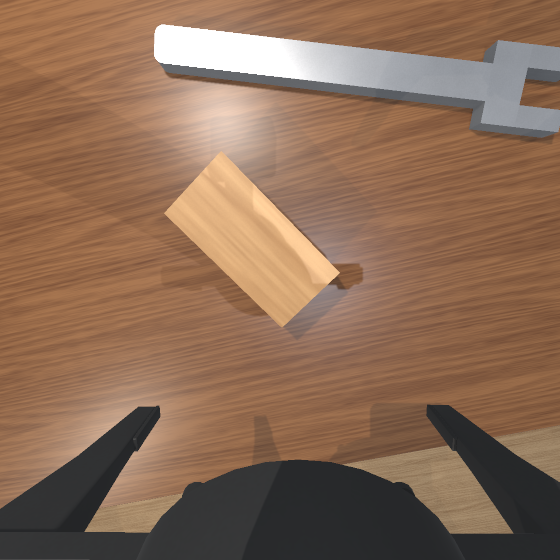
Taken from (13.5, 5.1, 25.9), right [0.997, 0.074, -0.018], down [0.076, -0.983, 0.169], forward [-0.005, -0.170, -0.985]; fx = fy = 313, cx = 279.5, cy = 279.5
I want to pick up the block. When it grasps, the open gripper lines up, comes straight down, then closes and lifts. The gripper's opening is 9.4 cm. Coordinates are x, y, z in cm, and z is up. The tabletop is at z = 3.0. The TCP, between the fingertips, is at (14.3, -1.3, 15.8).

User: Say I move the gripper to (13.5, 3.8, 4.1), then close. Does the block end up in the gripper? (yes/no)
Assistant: no

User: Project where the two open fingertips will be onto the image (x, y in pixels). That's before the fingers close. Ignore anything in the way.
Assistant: (215, 245) and (351, 243)

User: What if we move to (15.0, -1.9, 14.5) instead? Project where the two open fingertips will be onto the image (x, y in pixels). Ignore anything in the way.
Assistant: (190, 407) and (428, 405)

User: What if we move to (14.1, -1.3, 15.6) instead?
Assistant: (158, 407) and (419, 406)

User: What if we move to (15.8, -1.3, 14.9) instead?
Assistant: (209, 400) and (455, 398)

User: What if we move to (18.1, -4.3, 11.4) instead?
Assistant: (267, 421) and (454, 420)

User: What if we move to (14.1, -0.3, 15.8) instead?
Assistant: (155, 383) and (425, 381)

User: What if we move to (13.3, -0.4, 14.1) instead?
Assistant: (153, 364) and (387, 362)

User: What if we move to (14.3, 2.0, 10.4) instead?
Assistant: (202, 289) and (388, 287)

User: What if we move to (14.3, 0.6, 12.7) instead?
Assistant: (188, 331) and (401, 329)
